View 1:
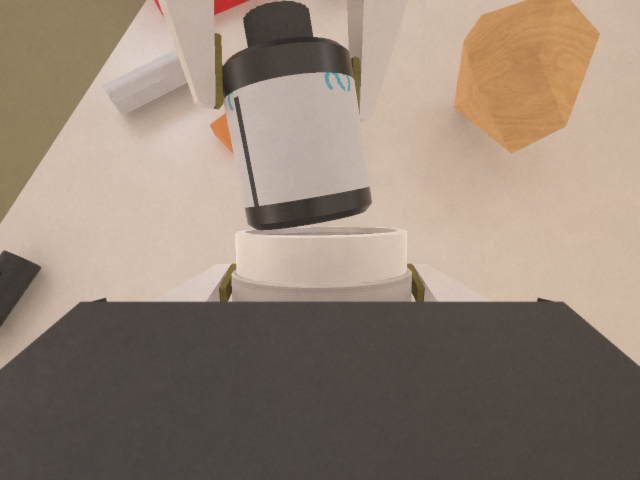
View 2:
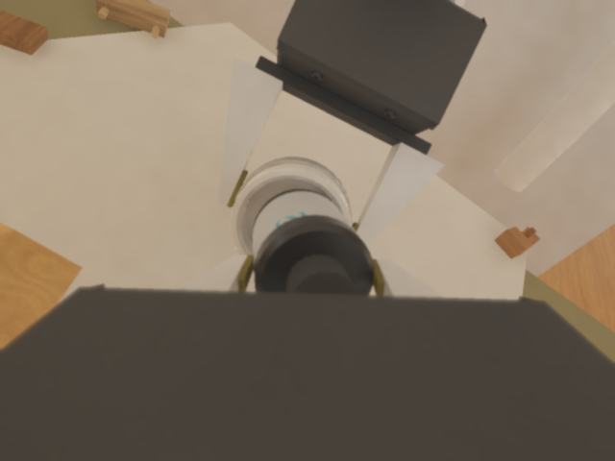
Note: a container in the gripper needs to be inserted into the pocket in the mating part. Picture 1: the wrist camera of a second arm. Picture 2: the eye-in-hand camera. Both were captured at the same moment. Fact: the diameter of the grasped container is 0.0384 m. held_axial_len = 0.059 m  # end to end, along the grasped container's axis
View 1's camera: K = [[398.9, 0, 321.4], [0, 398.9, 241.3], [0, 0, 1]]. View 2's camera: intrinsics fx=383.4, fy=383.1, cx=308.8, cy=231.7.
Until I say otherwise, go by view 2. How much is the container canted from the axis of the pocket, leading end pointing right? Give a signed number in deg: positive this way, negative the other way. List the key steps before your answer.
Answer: Leading end at [298, 231]
50 mm back along its center line: [318, 287]
If it were straight, that would be at [290, 287]
The difference has a component of 27.6 px right
At about 3.31 px/mm, that's 27.6 / 3.31 = 8.3 mm
Its back end leans asin(8.3 / 50) = 10° that way, so its leading end points left
Answer: -10
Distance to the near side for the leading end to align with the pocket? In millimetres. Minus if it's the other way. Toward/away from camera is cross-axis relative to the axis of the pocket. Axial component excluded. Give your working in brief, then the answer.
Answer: View 2: leading end at [298, 231], pocket at [290, 229]
View 1: leading end at [311, 219], pocket at [321, 230]
Let g be the gap along the axis, d the offset away from view 2's camera, and s the offset to the right in view 2
s ≈ 3.4 mm
In view 2 it looks 0.5 mm out along the axis: 0.33 g + 0.94 d - 0.03 s = 0.5
In view 1 it looks 3.5 mm out along the axis: 1.0 g + 0.05 d - 0.01 s = 3.5
Solving: g = 3.6 mm, d = -0.6 mm
Answer: -0.6
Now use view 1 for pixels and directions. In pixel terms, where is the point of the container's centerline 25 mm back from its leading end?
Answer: [296, 136]
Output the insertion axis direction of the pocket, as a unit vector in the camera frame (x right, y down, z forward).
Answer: [0.01, 1.00, 0.08]
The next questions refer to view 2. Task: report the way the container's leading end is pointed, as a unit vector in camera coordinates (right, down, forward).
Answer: [-0.15, -0.34, 0.93]
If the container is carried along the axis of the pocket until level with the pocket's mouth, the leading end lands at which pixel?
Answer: [298, 228]
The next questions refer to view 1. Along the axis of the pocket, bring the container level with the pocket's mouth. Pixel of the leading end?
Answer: [311, 230]
